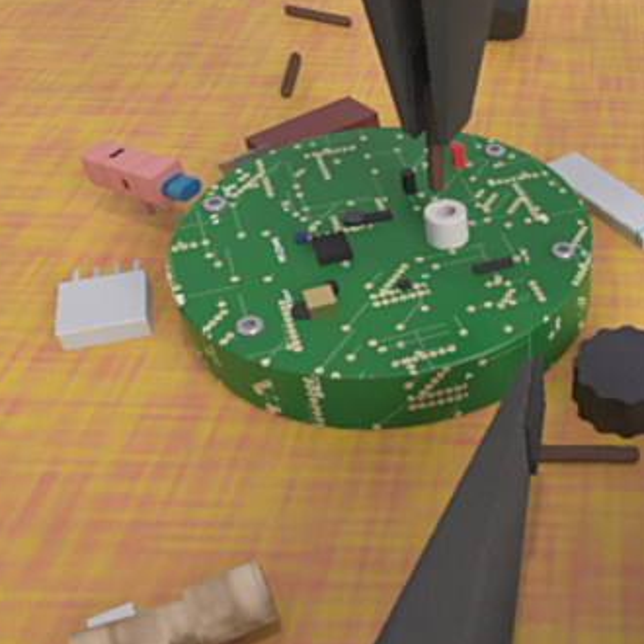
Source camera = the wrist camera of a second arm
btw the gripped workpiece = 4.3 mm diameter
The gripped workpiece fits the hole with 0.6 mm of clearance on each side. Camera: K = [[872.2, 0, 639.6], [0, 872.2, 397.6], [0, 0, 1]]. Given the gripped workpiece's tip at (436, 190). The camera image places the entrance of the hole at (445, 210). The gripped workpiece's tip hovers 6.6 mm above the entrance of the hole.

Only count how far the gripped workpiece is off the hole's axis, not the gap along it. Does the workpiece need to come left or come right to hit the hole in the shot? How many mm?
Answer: Right, 2 mm
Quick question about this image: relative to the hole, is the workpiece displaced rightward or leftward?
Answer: It's displaced leftward.
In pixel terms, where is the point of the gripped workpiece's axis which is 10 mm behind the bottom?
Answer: (435, 158)
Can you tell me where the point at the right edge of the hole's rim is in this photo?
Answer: (455, 209)
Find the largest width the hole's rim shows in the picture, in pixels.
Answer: 21
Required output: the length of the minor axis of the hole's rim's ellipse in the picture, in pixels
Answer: 12
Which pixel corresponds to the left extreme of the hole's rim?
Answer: (434, 211)
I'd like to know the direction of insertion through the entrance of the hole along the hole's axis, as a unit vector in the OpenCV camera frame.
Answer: [-0.07, 0.68, 0.73]
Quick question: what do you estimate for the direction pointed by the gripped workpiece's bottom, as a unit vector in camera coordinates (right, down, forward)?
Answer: [-0.14, 0.64, 0.75]
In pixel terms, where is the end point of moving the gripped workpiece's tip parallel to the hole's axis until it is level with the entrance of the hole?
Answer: (439, 211)
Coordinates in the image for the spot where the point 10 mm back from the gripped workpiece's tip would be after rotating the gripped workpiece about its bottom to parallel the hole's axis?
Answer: (432, 157)
